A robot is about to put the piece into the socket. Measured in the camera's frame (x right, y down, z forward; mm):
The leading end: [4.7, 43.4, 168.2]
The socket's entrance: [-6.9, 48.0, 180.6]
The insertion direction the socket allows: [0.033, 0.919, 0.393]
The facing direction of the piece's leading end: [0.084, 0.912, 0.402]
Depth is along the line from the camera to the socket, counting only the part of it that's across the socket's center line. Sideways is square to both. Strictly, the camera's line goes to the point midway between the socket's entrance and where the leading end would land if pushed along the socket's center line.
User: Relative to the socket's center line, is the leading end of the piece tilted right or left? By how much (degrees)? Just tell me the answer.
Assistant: right, 3°
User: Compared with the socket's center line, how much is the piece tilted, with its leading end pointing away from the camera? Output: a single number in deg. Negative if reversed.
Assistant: 1
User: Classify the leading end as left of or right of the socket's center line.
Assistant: right
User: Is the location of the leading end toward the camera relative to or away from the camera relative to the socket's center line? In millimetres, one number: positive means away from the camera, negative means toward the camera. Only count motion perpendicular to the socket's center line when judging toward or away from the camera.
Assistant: -10.1
